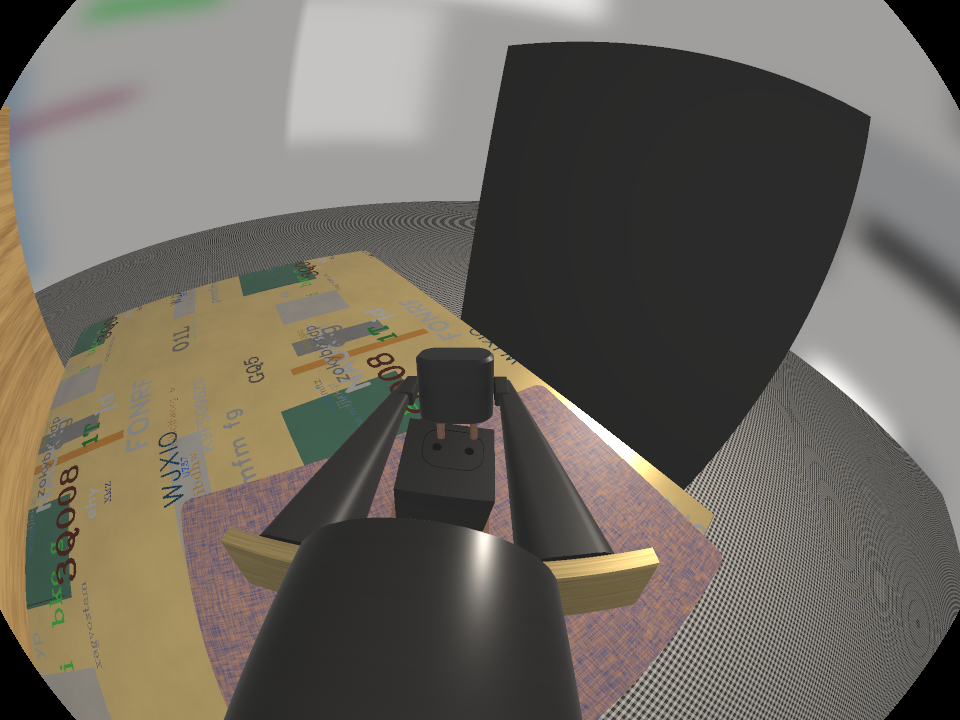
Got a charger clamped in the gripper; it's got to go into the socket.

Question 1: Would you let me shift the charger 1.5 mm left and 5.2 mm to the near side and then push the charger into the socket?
No. Tilt the charger's top 10° right and 15° to the near side, pivoting on its leading end. Then make that move, and push it straight in.
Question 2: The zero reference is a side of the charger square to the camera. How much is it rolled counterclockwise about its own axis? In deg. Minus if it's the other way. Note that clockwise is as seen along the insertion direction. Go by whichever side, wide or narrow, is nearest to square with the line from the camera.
-5
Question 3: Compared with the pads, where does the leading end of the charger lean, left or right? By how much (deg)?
0°
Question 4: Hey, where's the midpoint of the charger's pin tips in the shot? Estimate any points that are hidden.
(457, 438)
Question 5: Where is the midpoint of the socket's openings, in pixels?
(453, 449)
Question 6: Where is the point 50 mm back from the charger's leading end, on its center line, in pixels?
(454, 356)
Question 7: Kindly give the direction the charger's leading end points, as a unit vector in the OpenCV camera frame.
[0.00, 0.94, 0.34]
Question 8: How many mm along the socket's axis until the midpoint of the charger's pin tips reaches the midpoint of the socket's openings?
4.6 mm
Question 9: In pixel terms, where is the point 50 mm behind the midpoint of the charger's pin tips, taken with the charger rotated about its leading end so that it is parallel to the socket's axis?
(469, 371)
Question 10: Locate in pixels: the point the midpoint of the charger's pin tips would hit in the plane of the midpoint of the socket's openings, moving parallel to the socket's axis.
(456, 442)
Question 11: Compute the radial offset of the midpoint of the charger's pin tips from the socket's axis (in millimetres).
5.4 mm
